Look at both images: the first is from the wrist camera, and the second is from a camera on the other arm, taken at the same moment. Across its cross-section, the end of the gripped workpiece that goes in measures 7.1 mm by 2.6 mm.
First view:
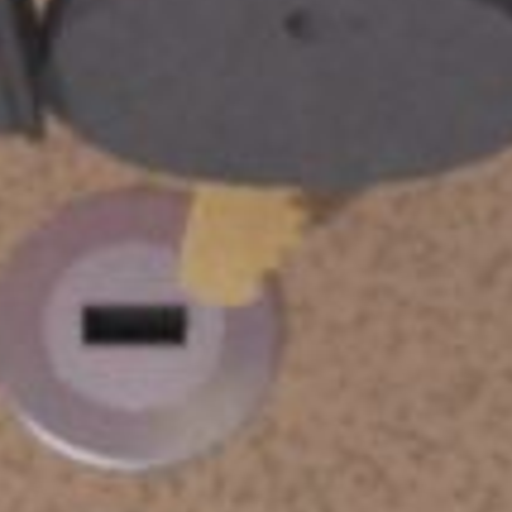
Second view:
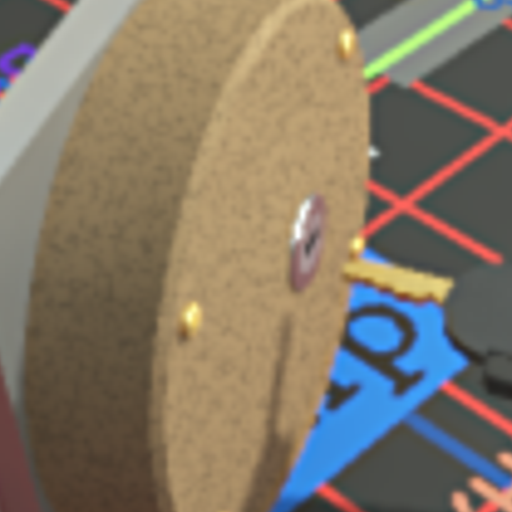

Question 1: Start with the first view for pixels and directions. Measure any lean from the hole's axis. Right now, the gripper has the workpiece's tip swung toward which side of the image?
Left

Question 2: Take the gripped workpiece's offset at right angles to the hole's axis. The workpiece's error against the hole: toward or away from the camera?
Toward

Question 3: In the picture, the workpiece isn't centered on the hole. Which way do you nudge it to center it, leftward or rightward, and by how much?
Leftward, 6.7 mm

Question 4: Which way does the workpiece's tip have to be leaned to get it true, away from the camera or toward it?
Toward

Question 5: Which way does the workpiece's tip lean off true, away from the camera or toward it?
Away

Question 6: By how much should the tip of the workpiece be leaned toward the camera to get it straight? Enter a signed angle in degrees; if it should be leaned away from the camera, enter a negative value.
2°
